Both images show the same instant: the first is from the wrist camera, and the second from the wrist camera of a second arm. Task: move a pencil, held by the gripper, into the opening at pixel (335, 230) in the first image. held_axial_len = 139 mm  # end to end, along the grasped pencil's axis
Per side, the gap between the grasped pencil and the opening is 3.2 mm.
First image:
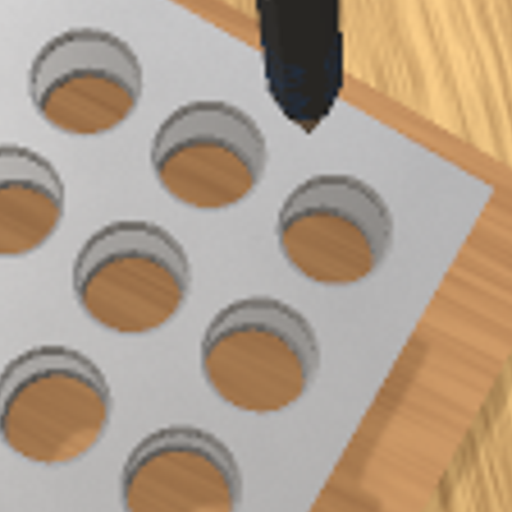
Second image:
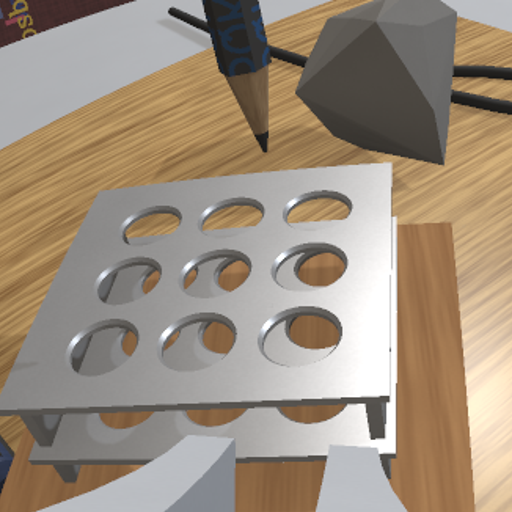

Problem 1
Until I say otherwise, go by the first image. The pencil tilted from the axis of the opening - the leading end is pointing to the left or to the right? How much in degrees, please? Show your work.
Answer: Leading end at (308,130)
30 mm back along its center line: (301,44)
If it were straight, that would be at (332,44)
The difference has a component of 28.9 px to the left
At about 9.26 px/mm, that's 28.9 / 9.26 = 3.1 mm
Its top leans asin(3.1 / 30) = 6° that way, so its leading end points to the right
Final answer: Right, 6°

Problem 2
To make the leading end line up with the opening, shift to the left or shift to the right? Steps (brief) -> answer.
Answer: Leading end at (308,130), opening at (335,230)
Gap along the axis ≈ 36.5 mm
Pushed straight in, it lands at (287,209)
Its miss has a component of 52.7 px to the left
Scale that way ≈ 7.05 px/mm
Offset = 52.7 / 7.05 = 7.5 mm
Final answer: Right

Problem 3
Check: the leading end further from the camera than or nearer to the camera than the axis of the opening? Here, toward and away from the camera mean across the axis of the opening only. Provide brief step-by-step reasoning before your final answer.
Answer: The first image: leading end at (308,130), opening at (335,230)
The second image: leading end at (265,151), opening at (299,335)
Let g be the gap along the axis, d the offset away from the first image's camera, and s the offset to the right in the first image
s ≈ -7.5 mm
In the first image it looks 10.3 mm out along the axis: 0.27 g + 0.96 d + 0.05 s = 10.3
In the second image it looks 31.7 mm out along the axis: 0.73 g - 0.02 d - 0.68 s = 31.7
Solving: g = 36.5 mm, d = 0.9 mm
Final answer: Further
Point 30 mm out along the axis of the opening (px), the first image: (358,170)
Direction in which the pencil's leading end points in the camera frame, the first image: [0.09, 0.32, 0.94]
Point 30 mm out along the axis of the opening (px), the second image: (271,207)
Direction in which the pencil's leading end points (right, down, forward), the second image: [0.14, 0.73, 0.66]
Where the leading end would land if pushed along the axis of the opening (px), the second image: (298,309)
